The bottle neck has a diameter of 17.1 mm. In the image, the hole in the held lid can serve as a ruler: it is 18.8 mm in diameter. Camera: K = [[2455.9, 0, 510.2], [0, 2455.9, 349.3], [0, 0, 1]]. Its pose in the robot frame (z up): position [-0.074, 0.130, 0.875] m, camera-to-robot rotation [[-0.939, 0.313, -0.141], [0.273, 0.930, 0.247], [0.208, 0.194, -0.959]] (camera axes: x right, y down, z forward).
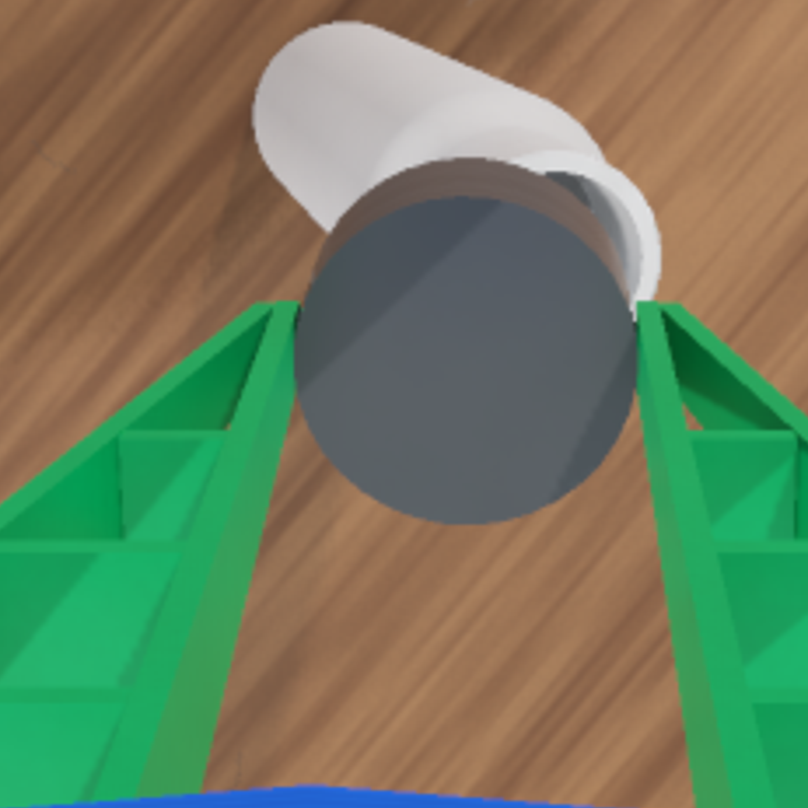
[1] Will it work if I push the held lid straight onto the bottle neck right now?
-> Not yet. Tilt the held lid's rear end 12° right and 6° toward the top of the picture, pivoting on its leading end. Shift the held lid 1.02 cm right. Then push it straight on.
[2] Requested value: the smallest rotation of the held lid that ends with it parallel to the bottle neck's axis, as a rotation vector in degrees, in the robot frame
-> [2, -13, 0]
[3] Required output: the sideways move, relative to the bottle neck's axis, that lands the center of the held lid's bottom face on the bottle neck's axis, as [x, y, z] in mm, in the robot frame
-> [-9.9, 2.7, 0.0]
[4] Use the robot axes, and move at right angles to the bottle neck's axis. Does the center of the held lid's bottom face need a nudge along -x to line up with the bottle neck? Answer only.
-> Yes
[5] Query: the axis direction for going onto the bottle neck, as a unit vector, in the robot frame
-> [0.00, 0.00, -1.00]
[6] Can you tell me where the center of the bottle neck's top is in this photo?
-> (553, 262)
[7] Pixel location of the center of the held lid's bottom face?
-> (468, 314)
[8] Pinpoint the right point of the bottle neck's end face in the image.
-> (662, 259)
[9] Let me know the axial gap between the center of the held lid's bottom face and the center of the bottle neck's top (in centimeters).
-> 1.86 cm
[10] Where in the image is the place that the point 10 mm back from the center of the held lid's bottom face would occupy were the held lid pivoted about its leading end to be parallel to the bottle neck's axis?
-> (498, 342)
